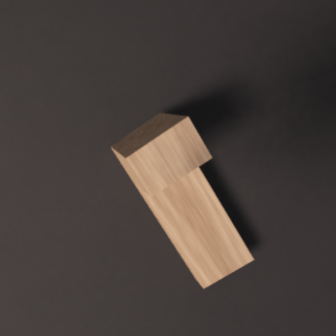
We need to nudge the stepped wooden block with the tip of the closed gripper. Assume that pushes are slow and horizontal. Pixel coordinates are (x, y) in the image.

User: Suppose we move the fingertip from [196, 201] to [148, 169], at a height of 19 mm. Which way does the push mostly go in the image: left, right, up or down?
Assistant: left

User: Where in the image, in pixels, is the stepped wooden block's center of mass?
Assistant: [175, 187]

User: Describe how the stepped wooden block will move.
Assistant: It slides along with almost no turn.
